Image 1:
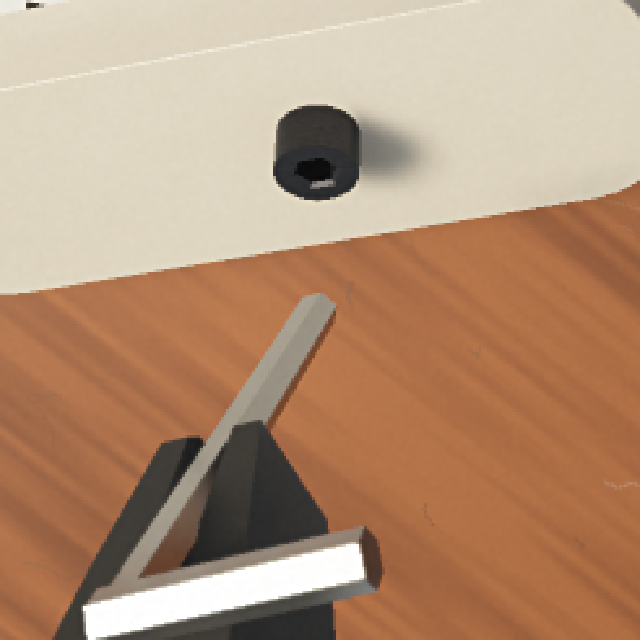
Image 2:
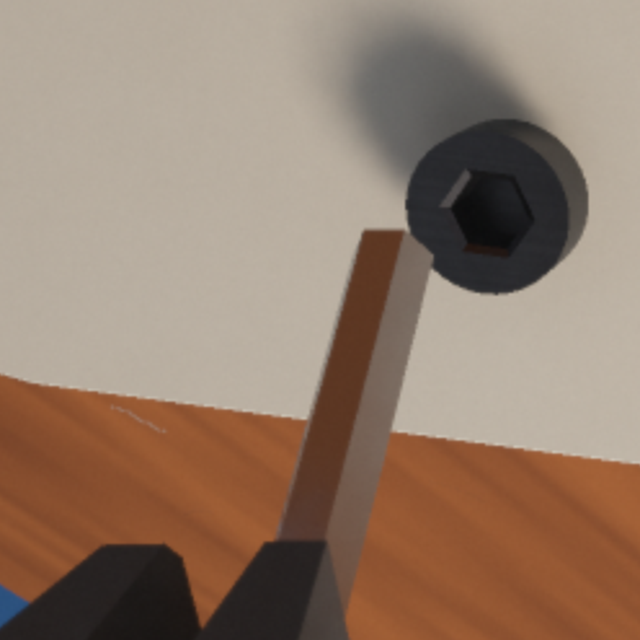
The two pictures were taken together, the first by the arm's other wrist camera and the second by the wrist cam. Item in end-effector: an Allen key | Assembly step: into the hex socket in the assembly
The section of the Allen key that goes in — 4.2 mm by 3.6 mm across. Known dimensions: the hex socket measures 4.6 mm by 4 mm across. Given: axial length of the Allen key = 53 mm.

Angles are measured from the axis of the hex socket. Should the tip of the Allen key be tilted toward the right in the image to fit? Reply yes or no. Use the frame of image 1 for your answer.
no

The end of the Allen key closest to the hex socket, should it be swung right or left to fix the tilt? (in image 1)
It should be swung left.

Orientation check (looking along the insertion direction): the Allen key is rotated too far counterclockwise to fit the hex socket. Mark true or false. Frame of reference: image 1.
True

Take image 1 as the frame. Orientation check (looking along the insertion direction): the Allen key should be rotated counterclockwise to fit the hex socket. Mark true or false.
False

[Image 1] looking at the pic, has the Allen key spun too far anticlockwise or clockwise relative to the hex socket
anticlockwise

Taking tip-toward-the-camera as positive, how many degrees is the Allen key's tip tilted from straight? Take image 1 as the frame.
-31 degrees

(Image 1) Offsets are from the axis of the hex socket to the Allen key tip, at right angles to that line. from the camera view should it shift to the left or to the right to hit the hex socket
to the left

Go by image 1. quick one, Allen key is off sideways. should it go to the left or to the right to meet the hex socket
to the left

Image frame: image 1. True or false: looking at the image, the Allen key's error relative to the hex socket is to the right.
True
